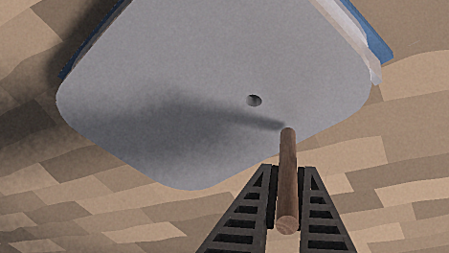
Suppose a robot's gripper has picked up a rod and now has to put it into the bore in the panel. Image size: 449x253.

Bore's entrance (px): (253, 100)
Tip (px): (287, 134)
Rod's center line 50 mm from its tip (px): (287, 208)
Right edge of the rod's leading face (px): (295, 135)
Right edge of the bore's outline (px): (261, 101)
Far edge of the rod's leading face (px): (286, 141)
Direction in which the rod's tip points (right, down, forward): [0.01, -0.42, 0.91]

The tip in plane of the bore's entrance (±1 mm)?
No
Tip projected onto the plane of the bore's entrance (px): (288, 124)

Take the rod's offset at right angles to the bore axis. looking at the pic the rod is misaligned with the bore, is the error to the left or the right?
to the right

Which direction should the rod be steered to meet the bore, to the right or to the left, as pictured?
It should be steered to the left.

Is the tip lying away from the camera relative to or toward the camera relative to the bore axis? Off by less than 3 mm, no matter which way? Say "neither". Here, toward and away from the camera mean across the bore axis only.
Away

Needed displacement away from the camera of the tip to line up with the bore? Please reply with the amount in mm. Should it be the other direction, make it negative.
-9.4

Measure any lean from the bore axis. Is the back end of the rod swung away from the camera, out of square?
No
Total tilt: 28°
